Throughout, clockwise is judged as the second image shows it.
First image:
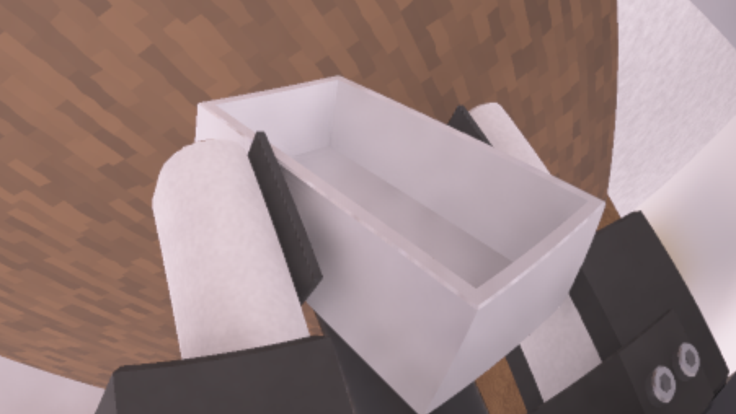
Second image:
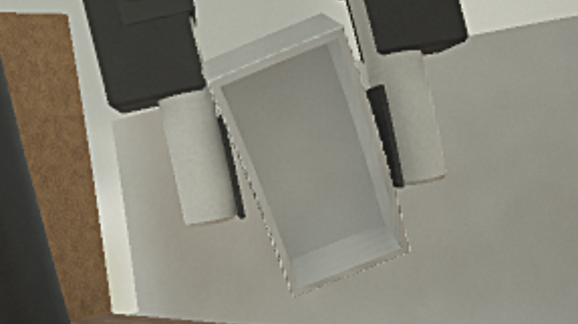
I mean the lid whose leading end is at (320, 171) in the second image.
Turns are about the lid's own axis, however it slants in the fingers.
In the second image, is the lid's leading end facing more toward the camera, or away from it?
Toward
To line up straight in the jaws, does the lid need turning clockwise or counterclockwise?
Clockwise
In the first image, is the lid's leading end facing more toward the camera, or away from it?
Toward
